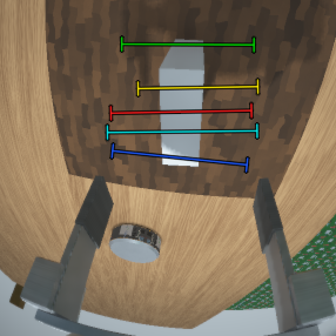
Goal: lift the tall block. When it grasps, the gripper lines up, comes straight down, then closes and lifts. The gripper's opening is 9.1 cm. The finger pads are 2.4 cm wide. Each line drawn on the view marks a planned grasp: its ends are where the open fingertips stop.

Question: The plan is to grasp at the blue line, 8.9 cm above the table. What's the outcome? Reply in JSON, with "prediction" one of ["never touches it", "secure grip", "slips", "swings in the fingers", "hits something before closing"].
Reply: {"prediction": "never touches it"}
